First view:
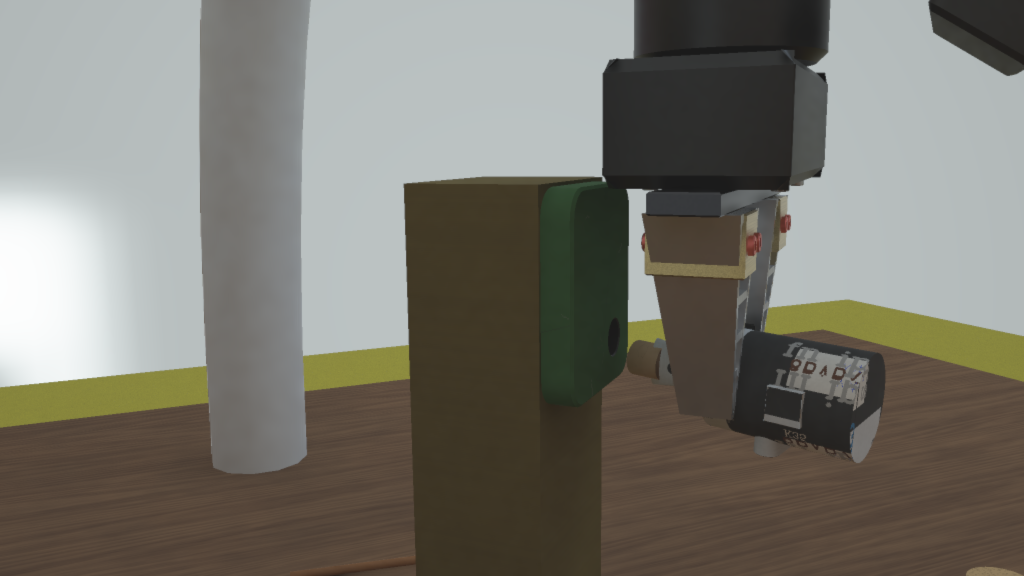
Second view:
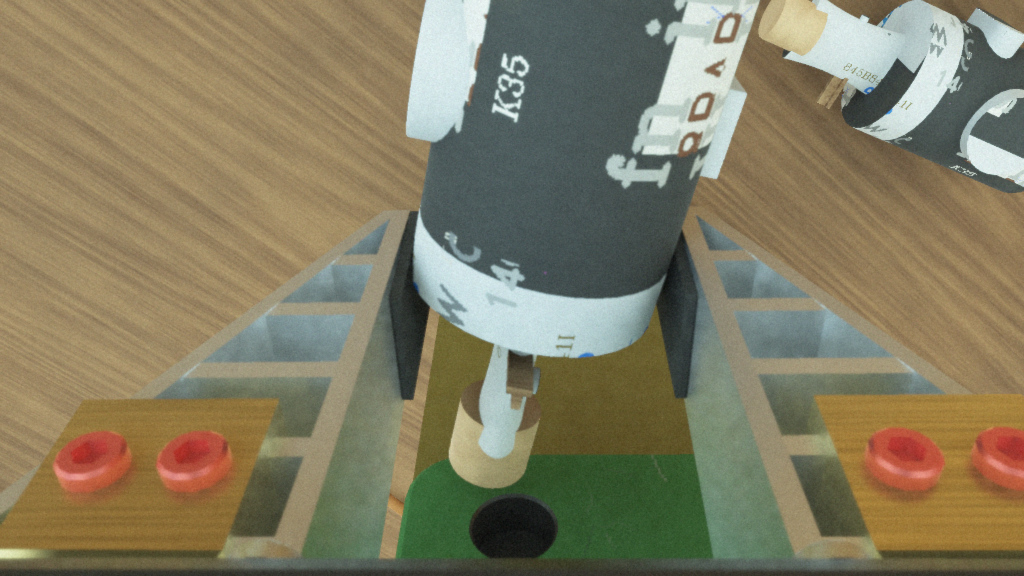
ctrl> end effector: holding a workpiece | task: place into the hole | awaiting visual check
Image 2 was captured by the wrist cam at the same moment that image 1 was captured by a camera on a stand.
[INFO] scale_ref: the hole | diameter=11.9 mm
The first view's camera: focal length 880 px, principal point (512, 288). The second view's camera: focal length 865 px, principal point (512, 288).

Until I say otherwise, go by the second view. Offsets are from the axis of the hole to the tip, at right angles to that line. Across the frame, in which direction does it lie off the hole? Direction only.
left

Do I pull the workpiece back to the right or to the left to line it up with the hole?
right

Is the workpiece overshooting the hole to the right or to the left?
left

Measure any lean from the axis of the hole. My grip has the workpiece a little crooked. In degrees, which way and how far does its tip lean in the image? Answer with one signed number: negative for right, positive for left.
13.5°

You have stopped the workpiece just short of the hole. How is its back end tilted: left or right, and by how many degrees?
Right, 13.5°

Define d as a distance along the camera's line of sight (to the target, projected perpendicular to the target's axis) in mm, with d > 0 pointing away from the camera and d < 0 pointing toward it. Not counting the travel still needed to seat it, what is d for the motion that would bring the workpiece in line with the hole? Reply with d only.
-7

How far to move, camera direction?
7 mm toward the camera.

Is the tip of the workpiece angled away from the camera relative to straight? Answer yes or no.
no

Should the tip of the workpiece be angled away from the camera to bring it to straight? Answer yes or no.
yes
